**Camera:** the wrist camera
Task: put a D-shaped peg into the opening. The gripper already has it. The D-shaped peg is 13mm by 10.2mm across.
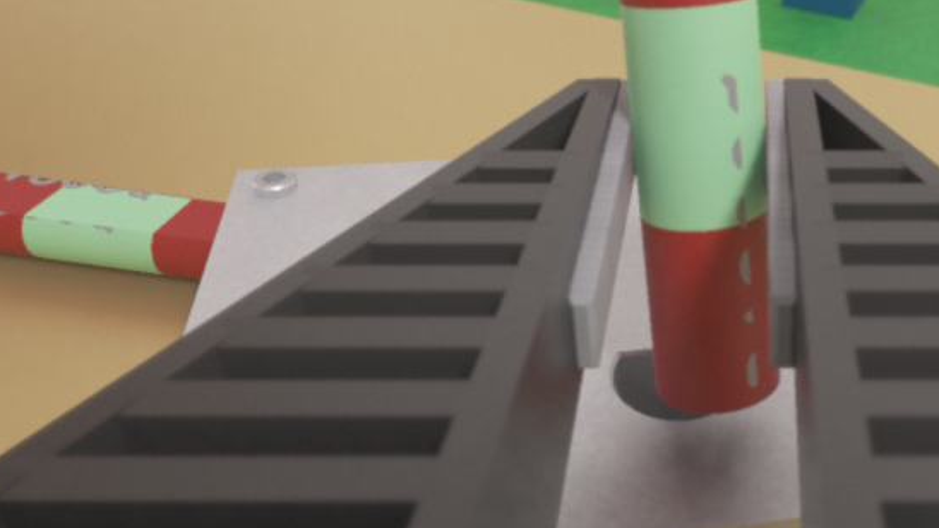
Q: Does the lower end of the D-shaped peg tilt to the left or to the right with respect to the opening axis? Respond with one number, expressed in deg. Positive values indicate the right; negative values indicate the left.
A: 9

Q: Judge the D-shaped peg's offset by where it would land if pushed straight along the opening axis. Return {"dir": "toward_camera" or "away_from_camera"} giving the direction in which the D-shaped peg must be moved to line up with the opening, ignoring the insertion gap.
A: {"dir": "away_from_camera"}

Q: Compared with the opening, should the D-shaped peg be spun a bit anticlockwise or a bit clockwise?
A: anticlockwise

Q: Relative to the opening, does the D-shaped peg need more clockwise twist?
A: No.

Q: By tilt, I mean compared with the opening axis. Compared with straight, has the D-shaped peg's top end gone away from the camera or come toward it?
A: Away

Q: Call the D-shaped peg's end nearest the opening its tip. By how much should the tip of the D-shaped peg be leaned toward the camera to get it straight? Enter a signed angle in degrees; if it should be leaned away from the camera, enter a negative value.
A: -11°
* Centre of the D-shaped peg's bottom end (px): x=718, y=380
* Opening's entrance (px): x=675, y=373
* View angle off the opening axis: 49°
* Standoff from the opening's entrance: 5 mm
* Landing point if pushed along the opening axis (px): x=714, y=414
